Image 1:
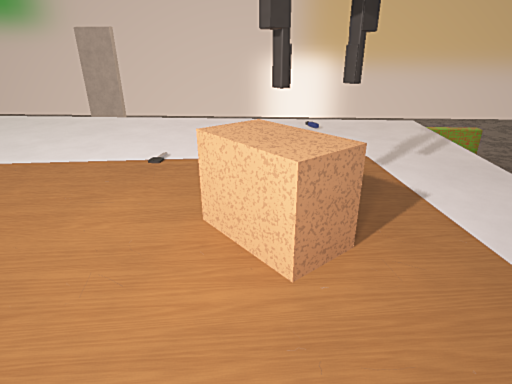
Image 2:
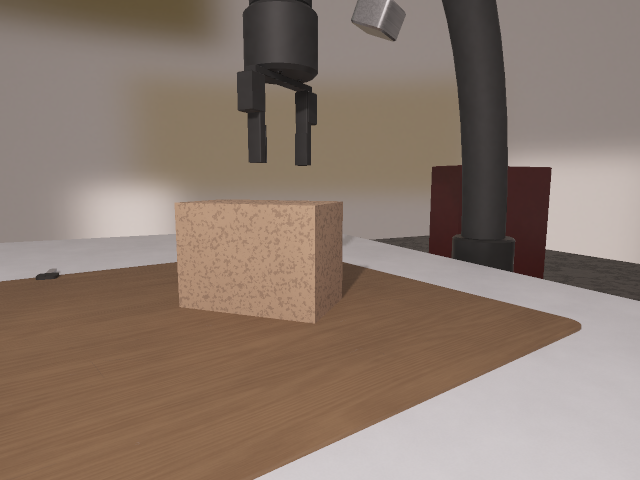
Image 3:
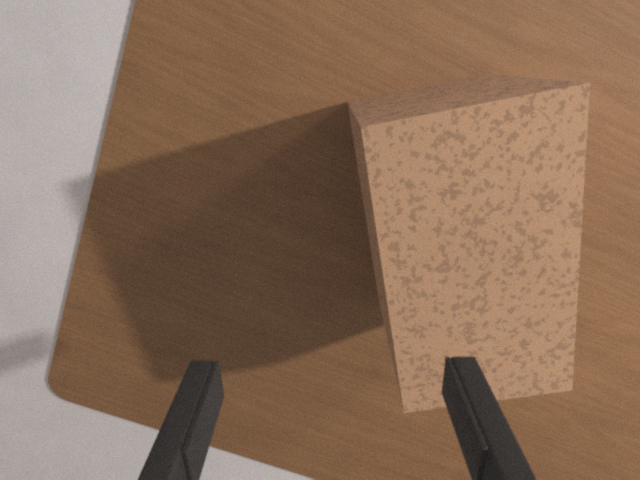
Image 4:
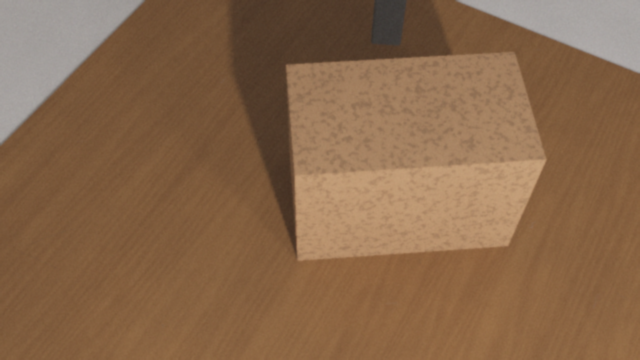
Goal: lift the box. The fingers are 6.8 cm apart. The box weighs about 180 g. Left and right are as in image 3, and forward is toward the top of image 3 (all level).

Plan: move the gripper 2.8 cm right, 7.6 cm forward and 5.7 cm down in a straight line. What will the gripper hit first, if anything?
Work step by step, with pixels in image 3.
Path of the gripper's tip: [331, 376] to [409, 99]
Height above the table: 12.0 cm to 6.3 cm
After 5.8 cm, a finger hits the box at [487, 182].
Answer: The box
